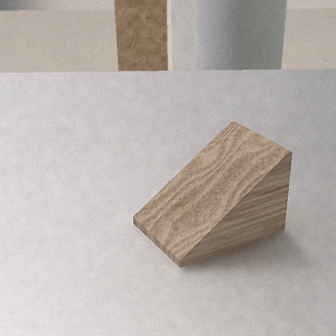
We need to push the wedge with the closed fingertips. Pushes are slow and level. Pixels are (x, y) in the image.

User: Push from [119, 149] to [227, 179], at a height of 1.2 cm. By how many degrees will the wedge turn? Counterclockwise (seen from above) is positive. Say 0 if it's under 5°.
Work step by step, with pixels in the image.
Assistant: In the image, it goes mostly right.
The center of mass is at [223, 196].
The push's line passes above the center of mass.
Pushing right, above the center of mass, turns it clockwise.
Answer: -14
